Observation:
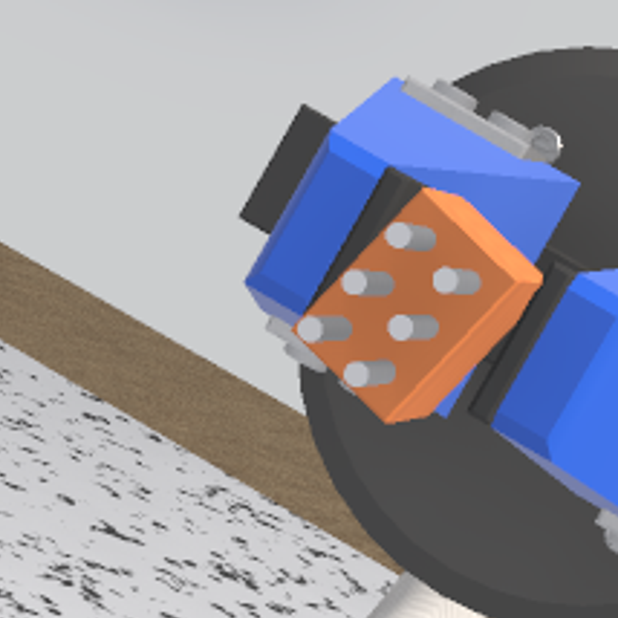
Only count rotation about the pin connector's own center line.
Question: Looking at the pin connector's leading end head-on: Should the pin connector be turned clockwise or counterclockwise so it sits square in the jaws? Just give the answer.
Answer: Counterclockwise
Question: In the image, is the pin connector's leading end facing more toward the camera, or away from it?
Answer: Toward
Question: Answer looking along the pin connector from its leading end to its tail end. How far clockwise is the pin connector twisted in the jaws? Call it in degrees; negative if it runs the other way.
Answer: 14
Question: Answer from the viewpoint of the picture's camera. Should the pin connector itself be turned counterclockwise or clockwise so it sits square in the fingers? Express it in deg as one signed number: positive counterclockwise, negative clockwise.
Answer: 14
